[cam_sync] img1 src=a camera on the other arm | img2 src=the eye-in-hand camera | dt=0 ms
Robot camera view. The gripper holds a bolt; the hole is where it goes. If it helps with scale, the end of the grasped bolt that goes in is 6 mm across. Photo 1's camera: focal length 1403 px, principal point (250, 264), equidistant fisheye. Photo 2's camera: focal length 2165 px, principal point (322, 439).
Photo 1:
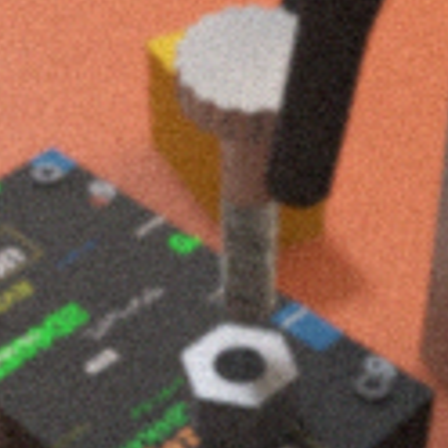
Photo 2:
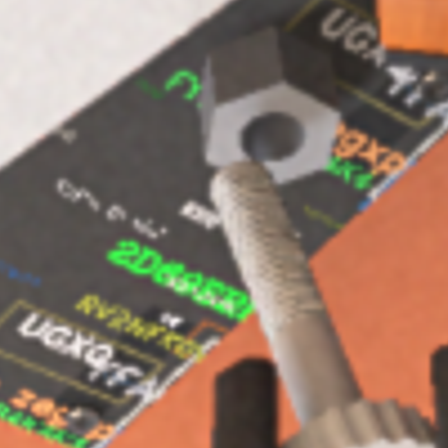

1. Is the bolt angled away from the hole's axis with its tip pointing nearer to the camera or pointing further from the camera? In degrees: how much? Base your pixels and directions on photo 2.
0 deg
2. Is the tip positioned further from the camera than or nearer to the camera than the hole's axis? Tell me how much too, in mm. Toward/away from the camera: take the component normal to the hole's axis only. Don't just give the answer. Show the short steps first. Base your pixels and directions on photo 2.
Photo 2: tip at (240, 182), hole at (272, 137)
Photo 1: tip at (248, 303), hole at (239, 364)
Let g be the gap along the axis, d the offset away from photo 2's camera, and s the offset to the right in photo 2
s ≈ -3.4 mm
In photo 2 it looks 3.6 mm out along the axis: 0.69 g + 0.72 d + 0.01 s = 3.6
In photo 1 it looks 0.9 mm across the axis (right is positive): -1.0 d + 0.01 s = 0.9
Solving: g = 6.2 mm, d = -0.9 mm
Answer: Nearer, 0.9 mm
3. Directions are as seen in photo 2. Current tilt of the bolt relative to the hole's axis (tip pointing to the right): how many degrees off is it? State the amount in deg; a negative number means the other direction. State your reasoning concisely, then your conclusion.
Tip at (240, 182)
30 mm back along its center line: (337, 424)
If it were straight, that would be at (273, 438)
The difference has a component of 66.1 px to the right
At about 12.11 px/mm, that's 66.1 / 12.11 = 5.5 mm
Its back end leans asin(5.5 / 30) = 11° that way, so its tip points to the left
Answer: -11
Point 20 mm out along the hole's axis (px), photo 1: (240, 229)
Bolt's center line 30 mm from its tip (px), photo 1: (251, 117)
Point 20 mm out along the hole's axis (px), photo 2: (294, 295)
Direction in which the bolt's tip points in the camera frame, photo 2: [-0.29, -0.74, 0.61]
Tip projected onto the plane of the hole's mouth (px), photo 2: (234, 135)
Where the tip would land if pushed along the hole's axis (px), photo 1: (247, 343)
